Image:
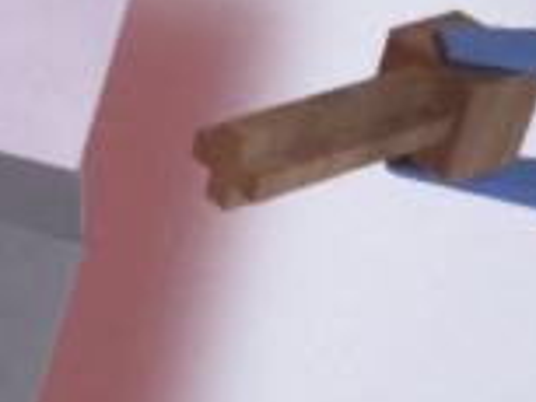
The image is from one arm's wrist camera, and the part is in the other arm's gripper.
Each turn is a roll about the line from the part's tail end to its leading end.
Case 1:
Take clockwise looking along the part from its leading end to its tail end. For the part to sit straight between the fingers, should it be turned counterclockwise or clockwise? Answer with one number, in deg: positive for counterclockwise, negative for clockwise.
-9
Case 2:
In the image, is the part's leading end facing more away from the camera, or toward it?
toward
